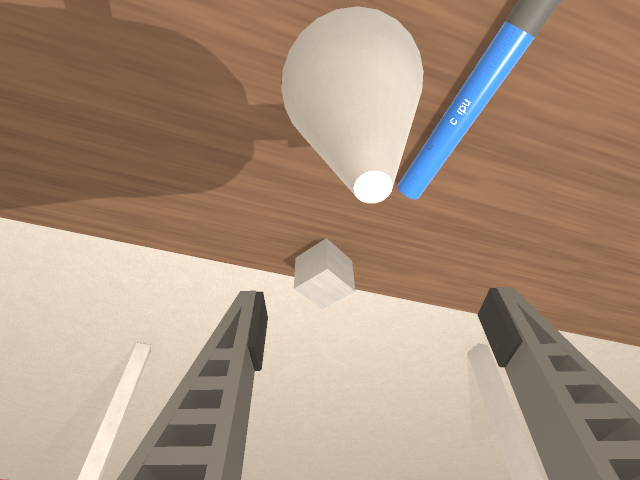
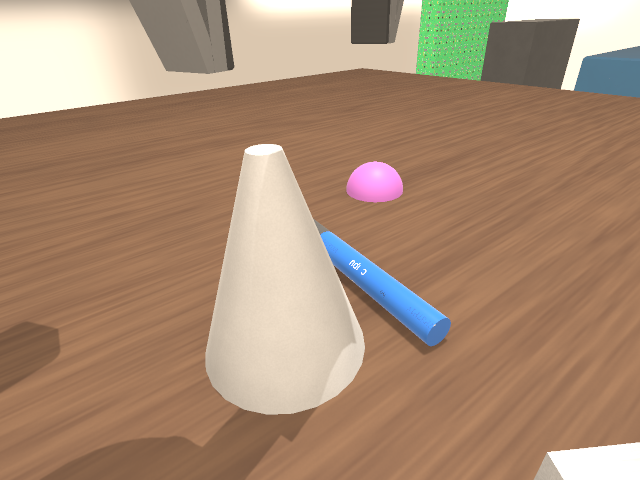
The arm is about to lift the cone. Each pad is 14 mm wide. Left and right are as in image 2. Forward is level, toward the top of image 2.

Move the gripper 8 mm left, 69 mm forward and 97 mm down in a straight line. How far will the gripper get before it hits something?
About 58 mm
